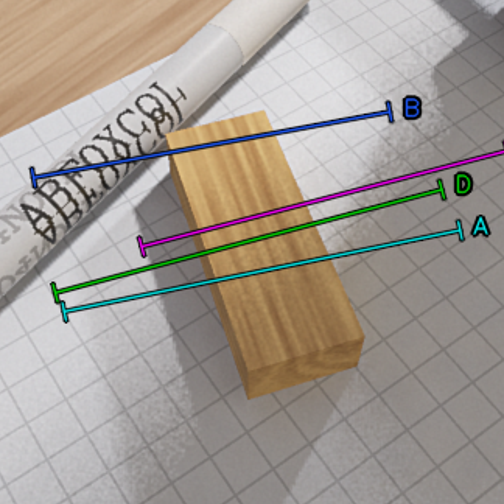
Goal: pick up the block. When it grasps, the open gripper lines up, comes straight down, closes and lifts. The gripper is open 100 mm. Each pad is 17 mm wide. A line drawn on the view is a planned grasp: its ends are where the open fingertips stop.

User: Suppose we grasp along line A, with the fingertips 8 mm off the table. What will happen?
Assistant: It's held firmly, and lifts cleanly.
